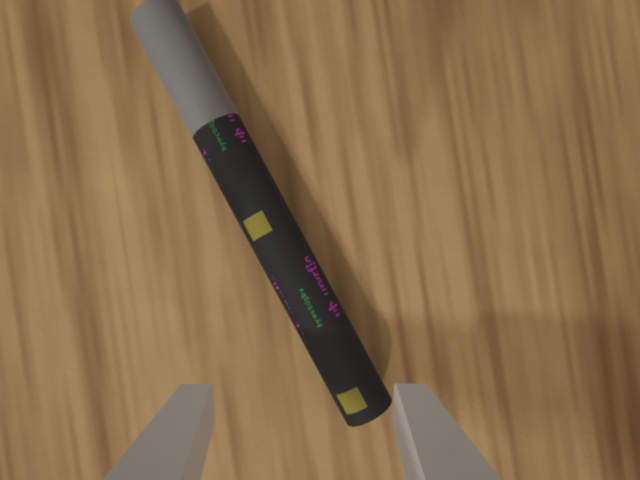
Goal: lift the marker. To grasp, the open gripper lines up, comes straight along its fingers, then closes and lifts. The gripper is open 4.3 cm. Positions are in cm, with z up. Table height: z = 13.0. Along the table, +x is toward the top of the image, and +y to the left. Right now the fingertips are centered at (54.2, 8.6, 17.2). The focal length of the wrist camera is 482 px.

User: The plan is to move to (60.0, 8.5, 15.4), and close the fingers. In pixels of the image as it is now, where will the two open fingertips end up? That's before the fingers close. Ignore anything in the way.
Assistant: (230, 170) and (384, 172)

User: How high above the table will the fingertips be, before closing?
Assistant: 2.4 cm

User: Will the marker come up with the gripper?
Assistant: No.

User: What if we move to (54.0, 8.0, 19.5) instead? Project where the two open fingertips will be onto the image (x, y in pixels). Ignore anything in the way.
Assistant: (221, 448) and (445, 447)

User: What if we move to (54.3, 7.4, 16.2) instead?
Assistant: (265, 386) and (429, 386)

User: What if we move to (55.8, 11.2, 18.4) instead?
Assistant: (76, 345) and (280, 345)
